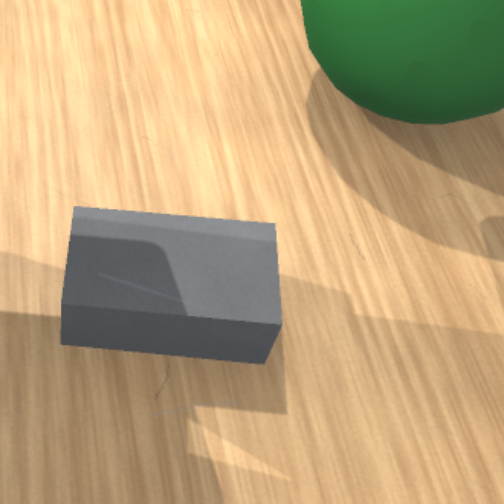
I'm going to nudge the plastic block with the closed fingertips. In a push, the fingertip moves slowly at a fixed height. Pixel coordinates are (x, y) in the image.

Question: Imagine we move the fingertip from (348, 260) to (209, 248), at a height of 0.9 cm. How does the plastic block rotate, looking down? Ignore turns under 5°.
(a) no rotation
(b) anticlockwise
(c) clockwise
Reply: b
